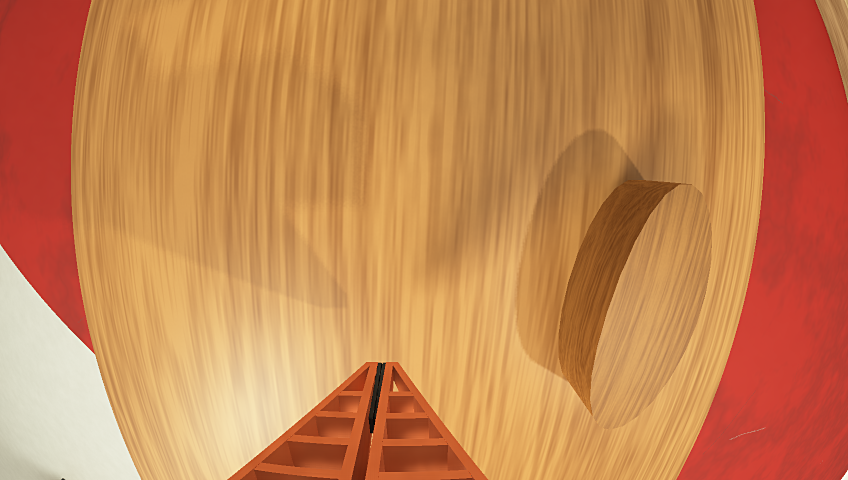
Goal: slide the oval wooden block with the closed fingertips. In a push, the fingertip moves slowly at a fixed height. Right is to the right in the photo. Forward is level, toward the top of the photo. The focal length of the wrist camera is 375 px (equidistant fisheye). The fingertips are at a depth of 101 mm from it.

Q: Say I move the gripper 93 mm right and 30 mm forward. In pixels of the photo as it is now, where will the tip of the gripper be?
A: [683, 260]

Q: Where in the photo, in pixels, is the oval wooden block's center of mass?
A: [632, 302]

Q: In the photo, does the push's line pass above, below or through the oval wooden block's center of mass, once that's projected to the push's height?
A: Above it

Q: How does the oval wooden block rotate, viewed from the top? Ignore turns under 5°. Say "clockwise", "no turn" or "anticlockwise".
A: clockwise
